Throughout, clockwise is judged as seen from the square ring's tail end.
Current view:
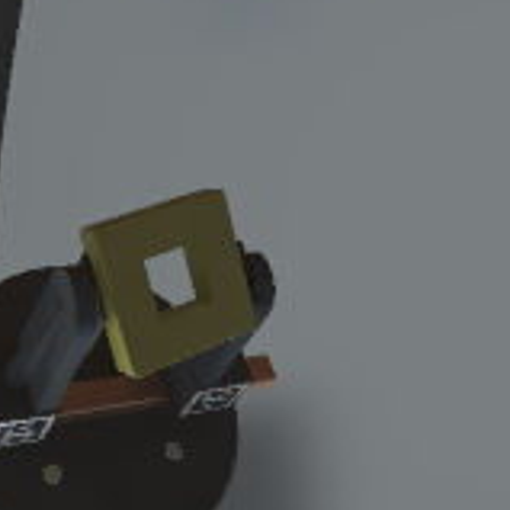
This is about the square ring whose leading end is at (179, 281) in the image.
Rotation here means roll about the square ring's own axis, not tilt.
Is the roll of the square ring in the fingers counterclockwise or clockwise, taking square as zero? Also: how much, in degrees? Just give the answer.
clockwise, 13 degrees
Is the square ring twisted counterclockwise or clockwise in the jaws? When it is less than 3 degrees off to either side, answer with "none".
clockwise
